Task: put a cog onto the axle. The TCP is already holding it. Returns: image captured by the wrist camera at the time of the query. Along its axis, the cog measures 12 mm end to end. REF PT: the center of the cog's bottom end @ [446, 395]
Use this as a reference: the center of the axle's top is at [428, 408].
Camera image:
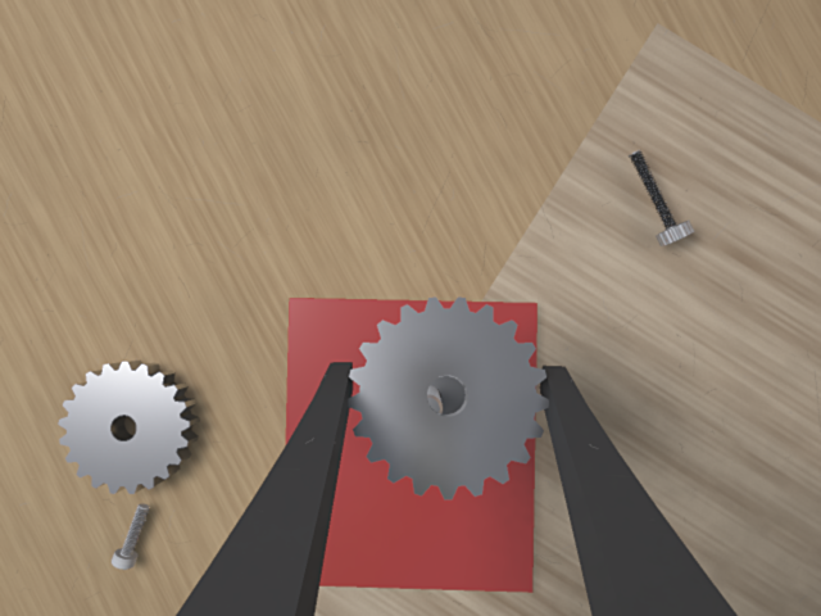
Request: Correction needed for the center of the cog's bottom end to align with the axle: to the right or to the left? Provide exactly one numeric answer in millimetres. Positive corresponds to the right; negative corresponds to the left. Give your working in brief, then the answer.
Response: Leading end at [446, 395], axle at [428, 408]
Gap along the axis ≈ 40.3 mm
Pushed straight on, it lands at [441, 381]
Its miss has a component of 13.2 px to the right
Scale that way ≈ 2.77 px/mm
Offset = 13.2 / 2.77 = 4.8 mm
=> -4.8

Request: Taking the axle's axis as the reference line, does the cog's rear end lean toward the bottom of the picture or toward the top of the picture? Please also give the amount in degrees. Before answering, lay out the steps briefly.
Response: Leading end at [446, 395]
10 mm back along its center line: [447, 395]
If it were straight, that would be at [447, 399]
The difference has a component of 3.8 px toward the top of the picture
At about 3.61 px/mm, that's 3.8 / 3.61 = 1.1 mm
Its rear end leans asin(1.1 / 10) = 6° that way, so its leading end points toward the bottom of the picture
=> 6° up

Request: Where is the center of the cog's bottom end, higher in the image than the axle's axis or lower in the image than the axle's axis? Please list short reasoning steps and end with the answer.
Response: Leading end at [446, 395], axle at [428, 408]
Gap along the axis ≈ 40.3 mm
Pushed straight on, it lands at [441, 381]
Its miss has a component of 27.6 px toward the top of the picture
Scale that way ≈ 2.77 px/mm
Offset = 27.6 / 2.77 = 10.0 mm
=> higher
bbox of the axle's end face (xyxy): [417, 397, 439, 419]
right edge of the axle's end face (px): [439, 408]
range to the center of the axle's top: 21.9 cm
